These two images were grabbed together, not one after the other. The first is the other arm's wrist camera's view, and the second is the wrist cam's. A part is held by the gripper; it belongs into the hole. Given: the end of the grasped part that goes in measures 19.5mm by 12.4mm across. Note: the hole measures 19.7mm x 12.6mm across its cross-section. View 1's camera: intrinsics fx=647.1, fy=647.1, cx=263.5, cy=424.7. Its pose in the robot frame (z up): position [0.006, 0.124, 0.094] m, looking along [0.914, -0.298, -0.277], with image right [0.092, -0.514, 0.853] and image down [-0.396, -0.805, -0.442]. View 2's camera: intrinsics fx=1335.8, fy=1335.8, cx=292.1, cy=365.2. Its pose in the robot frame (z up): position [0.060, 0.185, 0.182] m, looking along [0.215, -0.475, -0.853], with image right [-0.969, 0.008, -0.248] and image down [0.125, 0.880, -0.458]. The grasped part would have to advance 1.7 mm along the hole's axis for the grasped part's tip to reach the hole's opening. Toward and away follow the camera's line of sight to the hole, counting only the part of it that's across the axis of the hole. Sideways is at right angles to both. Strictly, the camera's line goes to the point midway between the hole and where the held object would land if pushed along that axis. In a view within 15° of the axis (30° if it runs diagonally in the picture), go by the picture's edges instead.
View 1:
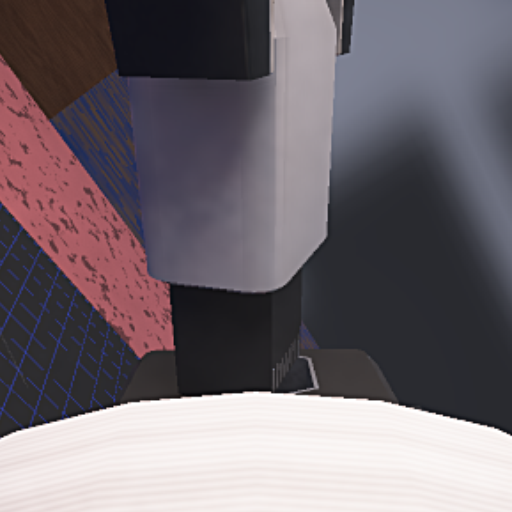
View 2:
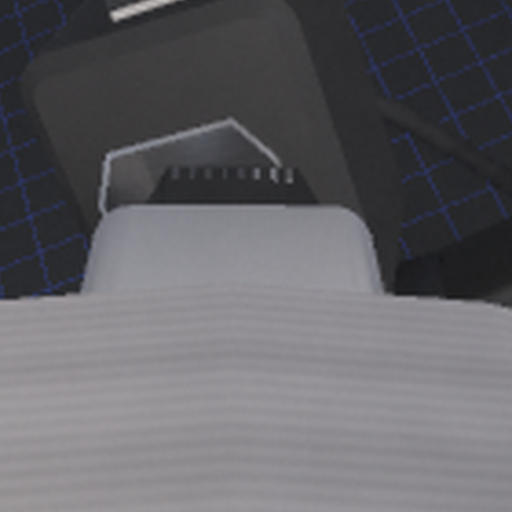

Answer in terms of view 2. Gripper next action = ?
Tilt the part's rear end 8 deg left and 6 deg away from the camera, pivoting on its tip. Roll it 20 deg counterclockwise, as seen from its rear end. Move the part 5.2 mm left. Then guide it straight in.
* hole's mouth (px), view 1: (269, 372)
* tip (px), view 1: (245, 369)
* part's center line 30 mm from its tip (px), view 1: (241, 148)
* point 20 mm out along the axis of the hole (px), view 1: (269, 236)
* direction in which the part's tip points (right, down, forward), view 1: [0.00, 0.84, 0.55]
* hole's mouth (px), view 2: (191, 194)
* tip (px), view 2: (232, 221)
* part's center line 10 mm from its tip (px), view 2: (233, 259)
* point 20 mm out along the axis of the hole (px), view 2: (151, 281)
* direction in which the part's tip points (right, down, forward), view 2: [-0.04, -0.48, 0.88]
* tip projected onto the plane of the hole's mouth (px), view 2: (235, 214)
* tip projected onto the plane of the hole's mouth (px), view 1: (245, 381)
